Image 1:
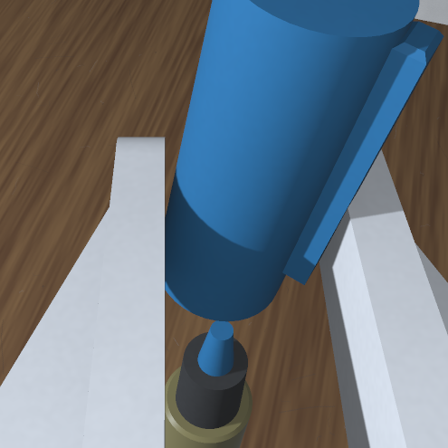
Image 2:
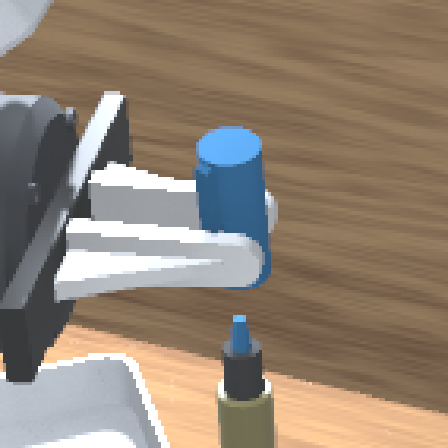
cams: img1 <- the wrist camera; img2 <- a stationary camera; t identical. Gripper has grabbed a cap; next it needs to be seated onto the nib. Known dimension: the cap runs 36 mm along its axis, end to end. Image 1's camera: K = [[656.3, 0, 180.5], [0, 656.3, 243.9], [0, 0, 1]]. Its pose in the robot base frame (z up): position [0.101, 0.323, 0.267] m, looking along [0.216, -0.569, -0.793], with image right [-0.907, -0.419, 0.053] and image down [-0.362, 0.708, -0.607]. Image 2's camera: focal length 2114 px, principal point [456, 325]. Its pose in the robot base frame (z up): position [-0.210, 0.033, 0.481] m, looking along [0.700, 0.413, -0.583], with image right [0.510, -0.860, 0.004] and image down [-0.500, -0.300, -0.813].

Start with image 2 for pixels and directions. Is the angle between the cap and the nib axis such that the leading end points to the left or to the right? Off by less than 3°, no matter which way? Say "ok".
ok
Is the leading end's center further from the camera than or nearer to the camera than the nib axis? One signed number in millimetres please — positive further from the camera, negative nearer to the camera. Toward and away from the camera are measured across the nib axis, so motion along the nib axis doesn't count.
1.4
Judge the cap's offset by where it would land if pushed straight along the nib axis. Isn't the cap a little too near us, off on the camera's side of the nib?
No
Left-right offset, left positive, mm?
-1.2 mm
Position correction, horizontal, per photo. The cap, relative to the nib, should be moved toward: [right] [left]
Left
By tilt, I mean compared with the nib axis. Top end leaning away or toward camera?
toward
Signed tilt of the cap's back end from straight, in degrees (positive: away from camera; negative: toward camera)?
-6°
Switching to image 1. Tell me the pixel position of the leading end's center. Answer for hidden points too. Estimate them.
[218, 268]
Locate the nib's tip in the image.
[221, 330]
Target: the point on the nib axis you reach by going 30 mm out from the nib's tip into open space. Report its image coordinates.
[255, 163]
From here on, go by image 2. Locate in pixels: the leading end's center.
[241, 271]
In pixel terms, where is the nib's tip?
[239, 318]
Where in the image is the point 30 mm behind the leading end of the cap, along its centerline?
[231, 167]
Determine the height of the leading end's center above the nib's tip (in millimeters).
12.3 mm
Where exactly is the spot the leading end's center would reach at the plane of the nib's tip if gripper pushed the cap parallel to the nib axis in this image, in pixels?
[244, 315]
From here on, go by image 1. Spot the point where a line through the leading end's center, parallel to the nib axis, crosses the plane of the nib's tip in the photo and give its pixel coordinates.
[208, 324]
